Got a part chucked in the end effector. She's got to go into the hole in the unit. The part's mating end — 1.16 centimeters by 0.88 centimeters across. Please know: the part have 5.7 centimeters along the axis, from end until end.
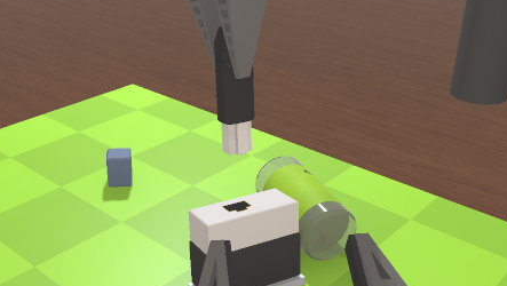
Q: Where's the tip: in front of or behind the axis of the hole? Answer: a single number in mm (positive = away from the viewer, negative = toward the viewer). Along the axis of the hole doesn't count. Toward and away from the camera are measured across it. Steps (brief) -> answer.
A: Tip at [237, 151], hole at [236, 206]
Gap along the axis ≈ 27.8 mm
Pushed straight in, it lands at [239, 206]
Its miss has a component of 0.0 px toward the viewer
Scale that way ≈ 0.87 px/mm
Offset = 0.0 / 0.87 = 0.0 mm
So: 0.0
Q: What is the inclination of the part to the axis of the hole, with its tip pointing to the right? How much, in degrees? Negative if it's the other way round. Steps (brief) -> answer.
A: Tip at [237, 151]
30 mm back along its center line: [234, 87]
If it were straight, that would be at [234, 87]
The difference has a component of 0.0 px to the left
At about 2.27 px/mm, that's 0.0 / 2.27 = 0.0 mm
Its tail end leans asin(0.0 / 30) = 0° that way
So: 0
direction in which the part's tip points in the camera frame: [0.06, 0.93, 0.35]
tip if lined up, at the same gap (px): [234, 151]
